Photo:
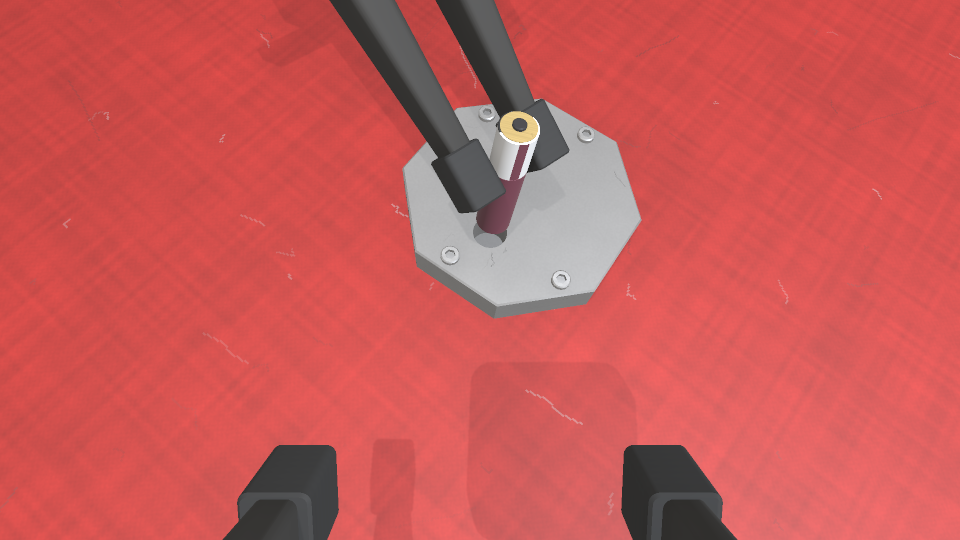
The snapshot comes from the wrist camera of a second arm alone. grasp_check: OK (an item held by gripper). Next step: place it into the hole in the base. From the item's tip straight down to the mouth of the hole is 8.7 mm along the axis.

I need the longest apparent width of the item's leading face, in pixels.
33 px
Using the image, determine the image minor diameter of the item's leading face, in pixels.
28 px
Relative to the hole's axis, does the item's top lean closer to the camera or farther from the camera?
Farther
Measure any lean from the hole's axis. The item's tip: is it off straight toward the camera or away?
Toward, by 4°.
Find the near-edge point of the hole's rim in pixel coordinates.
(487, 247)
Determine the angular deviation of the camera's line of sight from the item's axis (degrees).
32°
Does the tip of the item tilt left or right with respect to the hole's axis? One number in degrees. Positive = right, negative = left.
-3
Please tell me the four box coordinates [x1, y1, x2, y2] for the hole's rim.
[473, 217, 507, 247]
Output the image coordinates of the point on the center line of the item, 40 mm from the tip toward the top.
(516, 137)
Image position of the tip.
(492, 219)
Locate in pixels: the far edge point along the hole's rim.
(492, 217)
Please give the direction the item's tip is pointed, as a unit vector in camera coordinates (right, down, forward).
[-0.13, 0.44, 0.89]
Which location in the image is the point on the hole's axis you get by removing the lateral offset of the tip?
(492, 219)
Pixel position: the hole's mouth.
(490, 232)
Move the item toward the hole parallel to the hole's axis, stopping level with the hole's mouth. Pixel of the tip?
(490, 232)
